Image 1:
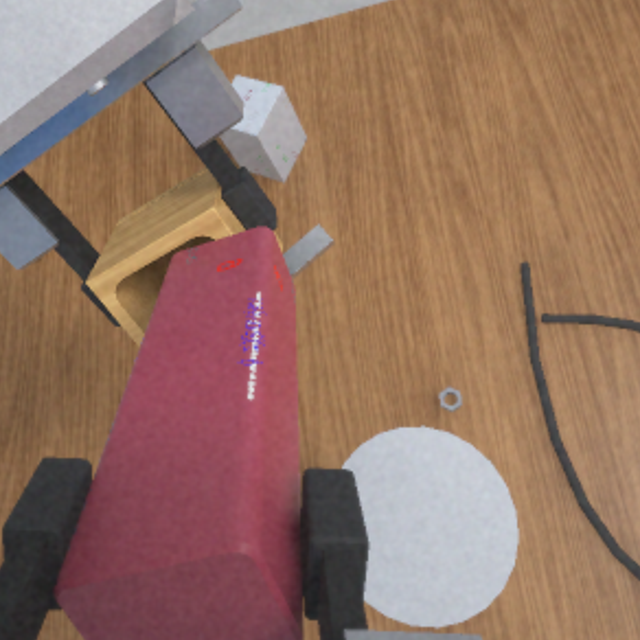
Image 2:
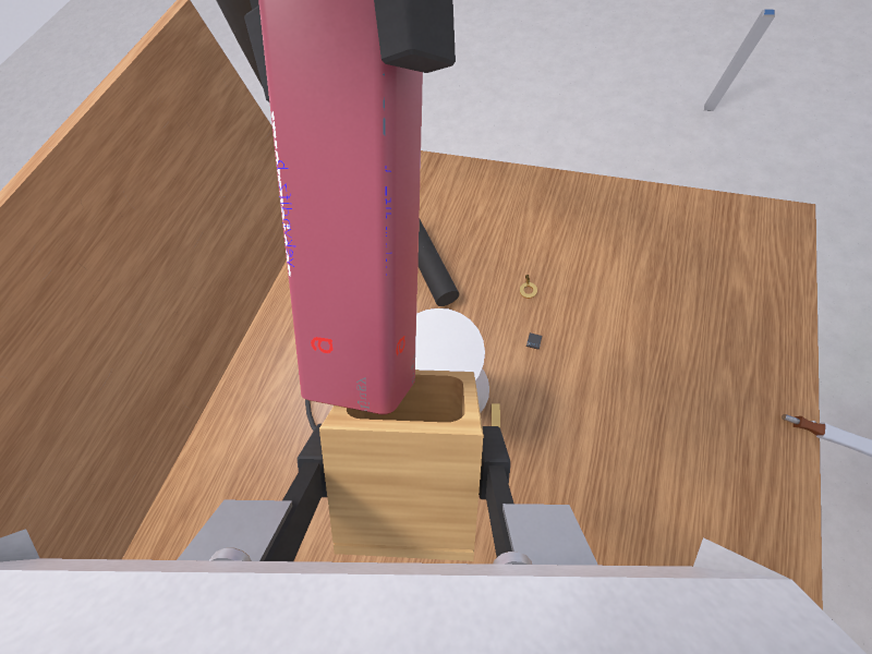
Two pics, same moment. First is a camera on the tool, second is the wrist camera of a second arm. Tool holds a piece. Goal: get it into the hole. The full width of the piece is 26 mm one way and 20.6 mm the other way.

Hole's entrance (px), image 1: [186, 297]
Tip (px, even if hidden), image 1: [233, 275]
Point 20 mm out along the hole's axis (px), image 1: [175, 341]
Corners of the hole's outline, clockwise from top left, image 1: [106, 288], [208, 228], [264, 306], [165, 359]
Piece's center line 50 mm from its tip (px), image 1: [212, 410]
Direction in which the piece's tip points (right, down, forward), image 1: [0.03, -0.44, 0.90]
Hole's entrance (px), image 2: [409, 394]
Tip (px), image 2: [361, 389]
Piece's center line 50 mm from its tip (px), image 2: [354, 193]
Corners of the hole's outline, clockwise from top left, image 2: [366, 372], [462, 376], [465, 423], [340, 418]
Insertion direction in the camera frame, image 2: [-0.02, 0.94, 0.33]
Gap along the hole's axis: 1 mm
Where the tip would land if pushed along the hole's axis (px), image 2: [361, 391]
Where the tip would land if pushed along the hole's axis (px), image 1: [233, 273]

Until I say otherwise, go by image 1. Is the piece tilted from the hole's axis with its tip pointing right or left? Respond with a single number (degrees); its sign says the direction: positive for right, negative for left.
1

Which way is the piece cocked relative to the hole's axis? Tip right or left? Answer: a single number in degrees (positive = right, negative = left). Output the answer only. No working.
1

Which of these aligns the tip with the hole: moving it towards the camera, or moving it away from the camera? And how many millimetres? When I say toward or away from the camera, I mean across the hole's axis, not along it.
Away, 9 mm

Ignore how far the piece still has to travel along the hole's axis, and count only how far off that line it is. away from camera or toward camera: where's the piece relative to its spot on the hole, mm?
toward camera, 9 mm

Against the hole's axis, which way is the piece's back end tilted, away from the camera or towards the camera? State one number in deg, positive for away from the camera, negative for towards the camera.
1

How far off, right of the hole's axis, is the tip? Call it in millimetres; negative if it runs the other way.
10

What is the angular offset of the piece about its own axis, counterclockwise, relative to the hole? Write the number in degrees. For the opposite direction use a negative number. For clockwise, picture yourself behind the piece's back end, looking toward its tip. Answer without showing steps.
-12

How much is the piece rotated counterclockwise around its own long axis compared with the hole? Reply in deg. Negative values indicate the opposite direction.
-12

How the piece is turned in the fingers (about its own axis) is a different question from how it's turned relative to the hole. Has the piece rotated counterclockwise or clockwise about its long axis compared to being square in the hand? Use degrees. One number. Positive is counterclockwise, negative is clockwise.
22

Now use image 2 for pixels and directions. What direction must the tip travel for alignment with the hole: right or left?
Right

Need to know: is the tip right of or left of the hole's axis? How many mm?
Left, 13 mm
